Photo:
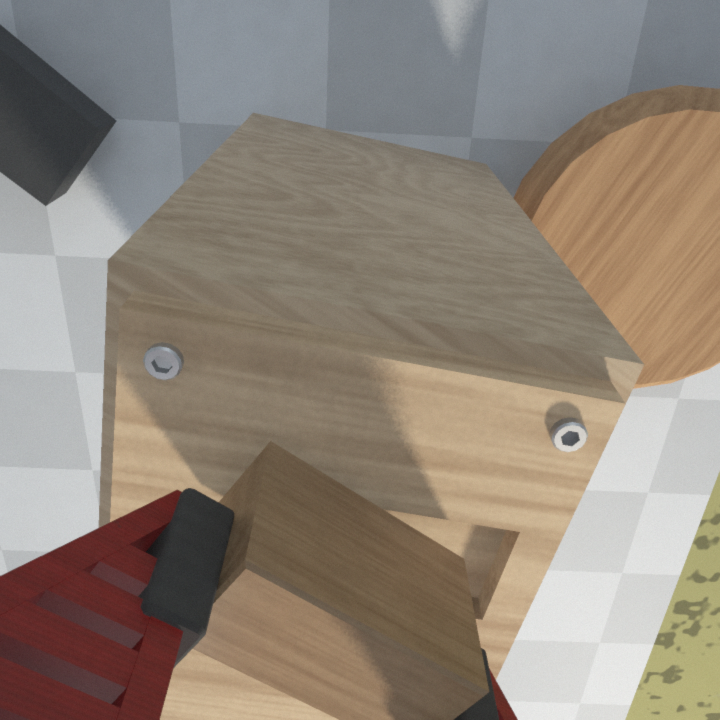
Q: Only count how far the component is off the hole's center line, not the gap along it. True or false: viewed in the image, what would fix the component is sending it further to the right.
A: True
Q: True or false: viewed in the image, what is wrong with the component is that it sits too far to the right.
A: False
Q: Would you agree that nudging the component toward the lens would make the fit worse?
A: Yes
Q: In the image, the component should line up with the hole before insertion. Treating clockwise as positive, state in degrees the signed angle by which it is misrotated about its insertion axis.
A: +26°
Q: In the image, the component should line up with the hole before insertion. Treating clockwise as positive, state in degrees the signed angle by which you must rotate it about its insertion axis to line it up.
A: -26°
